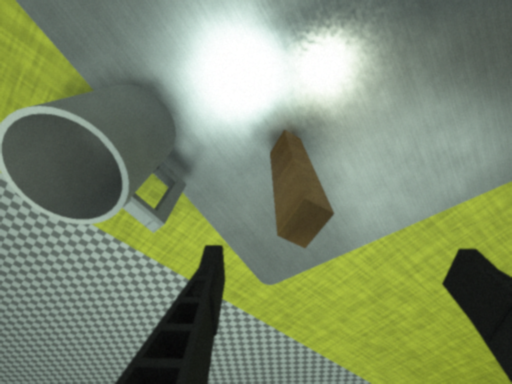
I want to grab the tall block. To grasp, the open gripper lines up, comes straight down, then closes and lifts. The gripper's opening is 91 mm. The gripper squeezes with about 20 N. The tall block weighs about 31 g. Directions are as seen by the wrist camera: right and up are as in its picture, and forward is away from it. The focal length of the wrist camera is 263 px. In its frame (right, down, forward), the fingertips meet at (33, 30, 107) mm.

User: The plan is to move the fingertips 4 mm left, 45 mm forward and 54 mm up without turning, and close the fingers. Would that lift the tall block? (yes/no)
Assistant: no
